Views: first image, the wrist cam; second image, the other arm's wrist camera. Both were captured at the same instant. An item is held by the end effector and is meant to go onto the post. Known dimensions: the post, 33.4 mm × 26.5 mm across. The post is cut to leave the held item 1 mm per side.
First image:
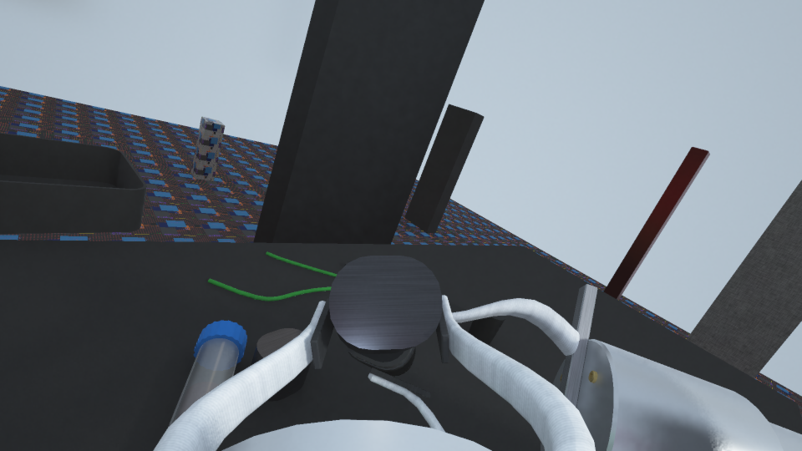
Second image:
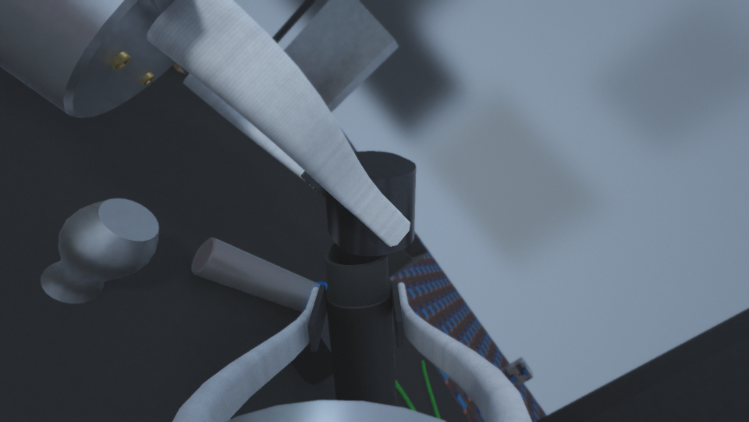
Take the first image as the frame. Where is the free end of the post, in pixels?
x=376, y=330
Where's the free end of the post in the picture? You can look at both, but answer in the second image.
x=356, y=250
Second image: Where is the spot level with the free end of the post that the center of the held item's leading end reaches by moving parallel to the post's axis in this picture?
x=371, y=249
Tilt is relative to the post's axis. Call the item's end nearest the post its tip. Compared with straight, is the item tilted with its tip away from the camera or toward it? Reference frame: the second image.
It's tilted with its tip away from the camera.
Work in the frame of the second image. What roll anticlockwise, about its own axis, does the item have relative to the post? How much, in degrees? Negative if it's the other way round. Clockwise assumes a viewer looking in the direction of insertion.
24
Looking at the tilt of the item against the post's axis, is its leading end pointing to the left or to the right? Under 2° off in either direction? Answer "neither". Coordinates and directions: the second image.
neither
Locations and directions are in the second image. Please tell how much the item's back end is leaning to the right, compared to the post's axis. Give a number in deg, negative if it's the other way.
1
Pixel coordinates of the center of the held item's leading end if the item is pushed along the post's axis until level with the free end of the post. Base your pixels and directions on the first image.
x=382, y=316
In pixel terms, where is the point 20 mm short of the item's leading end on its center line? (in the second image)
x=368, y=187
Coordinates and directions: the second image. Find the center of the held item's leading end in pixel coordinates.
x=370, y=231
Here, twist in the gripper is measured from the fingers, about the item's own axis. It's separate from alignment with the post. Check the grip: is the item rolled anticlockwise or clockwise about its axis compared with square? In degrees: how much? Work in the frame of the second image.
0°
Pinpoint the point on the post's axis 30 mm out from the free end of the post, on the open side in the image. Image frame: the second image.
x=351, y=181
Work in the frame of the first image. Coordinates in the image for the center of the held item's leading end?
x=380, y=313
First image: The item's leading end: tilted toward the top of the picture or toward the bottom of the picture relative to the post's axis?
up
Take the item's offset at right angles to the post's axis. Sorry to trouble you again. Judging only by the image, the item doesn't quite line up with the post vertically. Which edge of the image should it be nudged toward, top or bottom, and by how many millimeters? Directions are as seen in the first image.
Bottom, 6.1 mm
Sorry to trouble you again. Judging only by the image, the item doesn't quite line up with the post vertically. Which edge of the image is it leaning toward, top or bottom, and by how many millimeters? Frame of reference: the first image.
Top, 6.1 mm
